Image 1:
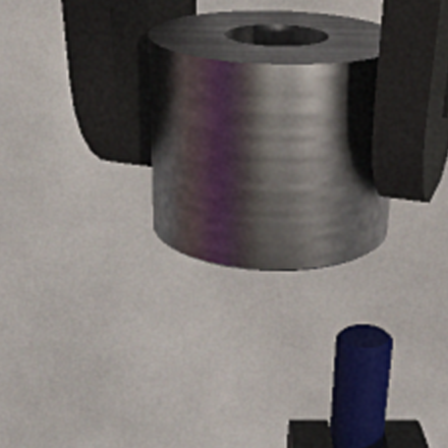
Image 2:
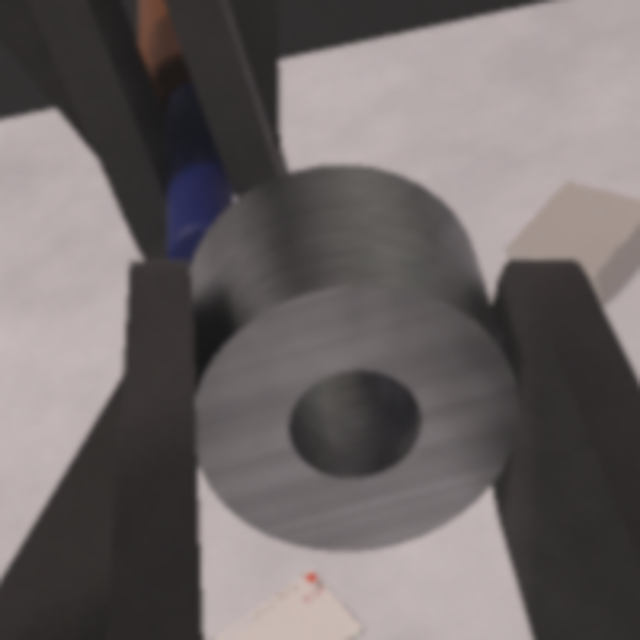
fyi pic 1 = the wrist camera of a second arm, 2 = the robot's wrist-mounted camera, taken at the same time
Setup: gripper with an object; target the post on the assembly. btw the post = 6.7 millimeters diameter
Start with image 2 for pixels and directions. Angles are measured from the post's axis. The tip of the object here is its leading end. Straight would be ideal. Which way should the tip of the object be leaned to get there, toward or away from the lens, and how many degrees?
Away from the lens, 4°
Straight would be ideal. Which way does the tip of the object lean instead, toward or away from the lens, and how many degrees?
Toward the lens, 4°
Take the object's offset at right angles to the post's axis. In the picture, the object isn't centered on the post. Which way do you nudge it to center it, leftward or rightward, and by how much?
Leftward, 11 mm
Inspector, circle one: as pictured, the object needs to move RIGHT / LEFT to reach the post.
Left
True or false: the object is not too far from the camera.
True
